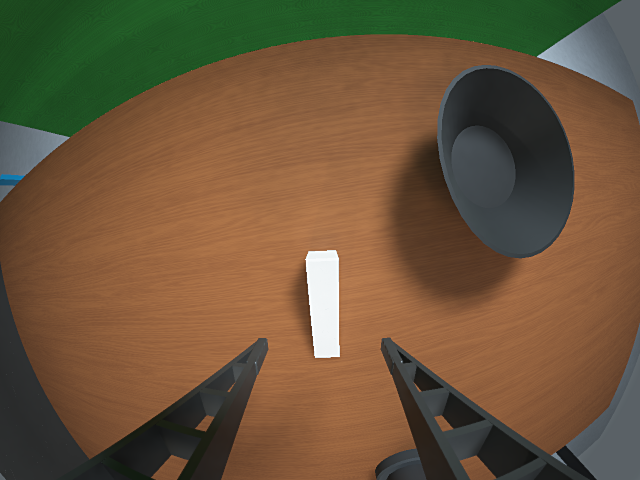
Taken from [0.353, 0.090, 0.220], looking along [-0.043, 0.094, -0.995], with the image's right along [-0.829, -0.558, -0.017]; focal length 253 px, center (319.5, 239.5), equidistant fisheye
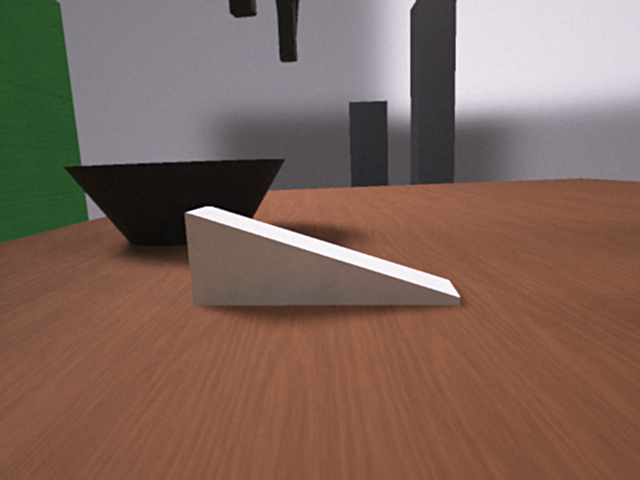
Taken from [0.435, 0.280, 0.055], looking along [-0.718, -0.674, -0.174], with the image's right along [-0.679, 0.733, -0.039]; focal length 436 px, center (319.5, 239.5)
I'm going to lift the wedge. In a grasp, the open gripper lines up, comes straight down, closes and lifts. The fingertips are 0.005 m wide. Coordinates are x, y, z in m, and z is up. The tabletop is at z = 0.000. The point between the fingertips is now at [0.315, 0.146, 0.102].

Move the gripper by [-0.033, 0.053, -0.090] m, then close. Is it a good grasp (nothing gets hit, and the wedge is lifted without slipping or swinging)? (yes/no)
no

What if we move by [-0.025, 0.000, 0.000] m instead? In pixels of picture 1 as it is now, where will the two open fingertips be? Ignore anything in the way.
[307, 367] and [413, 362]

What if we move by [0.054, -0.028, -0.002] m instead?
[209, 243] and [327, 243]

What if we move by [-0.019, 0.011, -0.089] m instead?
[301, 314] and [369, 314]

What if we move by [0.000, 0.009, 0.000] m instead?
[260, 354] and [370, 356]

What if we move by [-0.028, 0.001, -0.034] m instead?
[313, 342] and [400, 339]

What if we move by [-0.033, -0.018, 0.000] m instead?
[337, 350] and [442, 342]

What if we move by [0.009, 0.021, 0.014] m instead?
[228, 373] and [345, 379]

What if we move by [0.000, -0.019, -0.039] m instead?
[295, 294] and [386, 293]
